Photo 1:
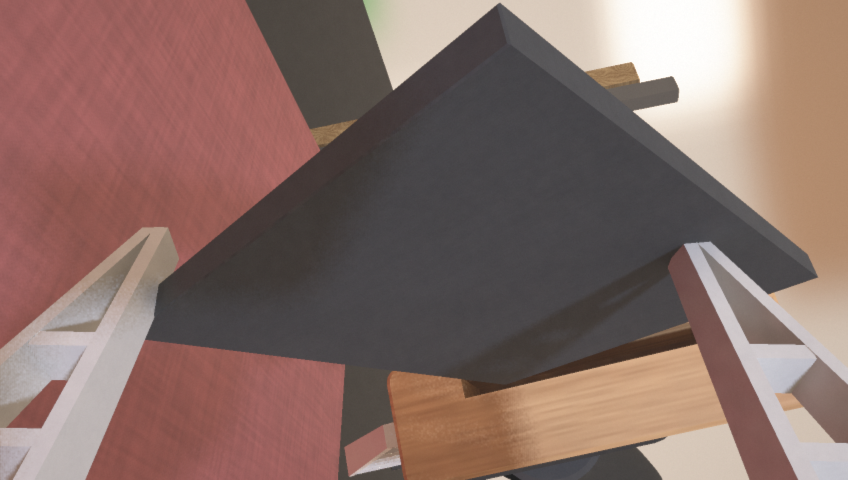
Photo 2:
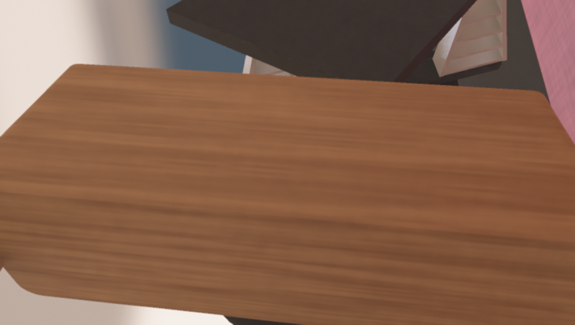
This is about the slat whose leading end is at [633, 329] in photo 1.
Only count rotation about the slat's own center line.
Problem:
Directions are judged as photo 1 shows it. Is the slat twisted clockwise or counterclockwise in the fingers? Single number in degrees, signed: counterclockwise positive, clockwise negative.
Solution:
+12.4

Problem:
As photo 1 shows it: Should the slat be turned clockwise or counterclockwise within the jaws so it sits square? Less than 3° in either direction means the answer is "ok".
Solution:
clockwise

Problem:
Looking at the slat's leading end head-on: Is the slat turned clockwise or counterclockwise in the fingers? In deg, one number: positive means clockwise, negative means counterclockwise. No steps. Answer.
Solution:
+12.4
